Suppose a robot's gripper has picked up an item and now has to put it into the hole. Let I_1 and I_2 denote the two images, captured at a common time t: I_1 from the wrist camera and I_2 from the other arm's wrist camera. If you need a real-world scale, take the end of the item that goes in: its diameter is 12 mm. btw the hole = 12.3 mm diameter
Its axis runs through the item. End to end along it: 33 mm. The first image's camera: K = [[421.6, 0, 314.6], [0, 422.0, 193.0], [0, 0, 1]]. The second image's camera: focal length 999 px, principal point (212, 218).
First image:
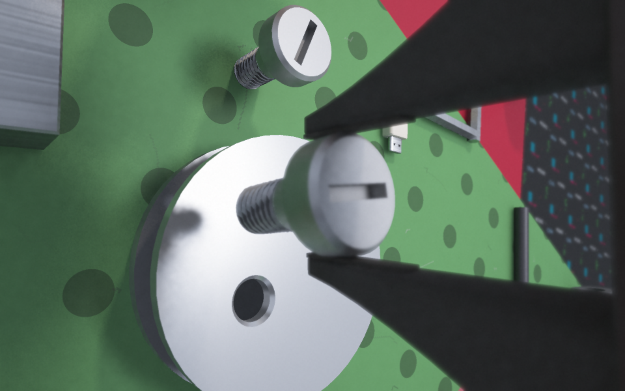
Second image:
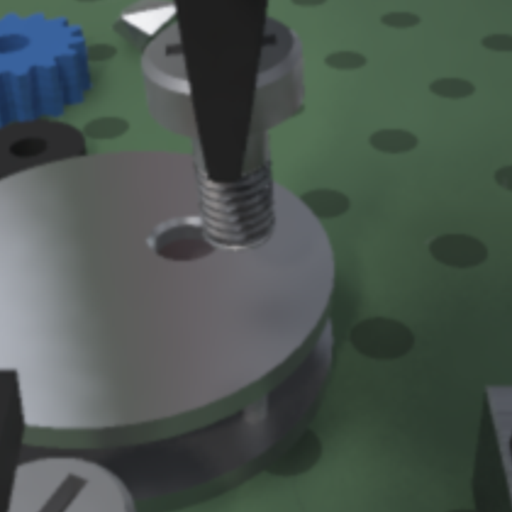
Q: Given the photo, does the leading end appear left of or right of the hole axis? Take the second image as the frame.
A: right

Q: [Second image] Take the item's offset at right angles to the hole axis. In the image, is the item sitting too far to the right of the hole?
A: Yes

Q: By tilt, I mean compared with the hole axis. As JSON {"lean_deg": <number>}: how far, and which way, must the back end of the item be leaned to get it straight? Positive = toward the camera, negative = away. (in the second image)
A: {"lean_deg": -3}

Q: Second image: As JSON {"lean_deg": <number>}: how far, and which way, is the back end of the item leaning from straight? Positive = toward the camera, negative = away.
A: {"lean_deg": 3}

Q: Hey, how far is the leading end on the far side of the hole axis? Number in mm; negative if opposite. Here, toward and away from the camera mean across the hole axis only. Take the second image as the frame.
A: -26.3

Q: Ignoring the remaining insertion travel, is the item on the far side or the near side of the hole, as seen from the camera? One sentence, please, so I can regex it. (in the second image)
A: It is on the near side.

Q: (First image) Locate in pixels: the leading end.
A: (255, 210)

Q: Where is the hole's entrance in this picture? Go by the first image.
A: (254, 300)

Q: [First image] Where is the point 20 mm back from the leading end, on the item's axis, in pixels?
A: (311, 200)

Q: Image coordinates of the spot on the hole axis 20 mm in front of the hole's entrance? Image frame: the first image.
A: (296, 311)

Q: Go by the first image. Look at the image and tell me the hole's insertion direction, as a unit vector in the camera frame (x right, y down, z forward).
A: [-0.64, 0.06, 0.76]

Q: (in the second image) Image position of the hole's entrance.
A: (185, 238)

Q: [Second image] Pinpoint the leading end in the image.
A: (239, 229)

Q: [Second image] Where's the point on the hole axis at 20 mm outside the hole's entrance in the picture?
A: (178, 149)

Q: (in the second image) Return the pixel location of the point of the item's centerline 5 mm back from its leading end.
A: (236, 204)

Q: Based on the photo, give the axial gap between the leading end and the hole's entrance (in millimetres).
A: 19.9

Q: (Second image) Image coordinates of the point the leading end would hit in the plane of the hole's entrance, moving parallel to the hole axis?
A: (243, 323)

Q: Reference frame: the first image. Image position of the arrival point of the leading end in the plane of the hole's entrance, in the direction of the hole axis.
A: (216, 212)
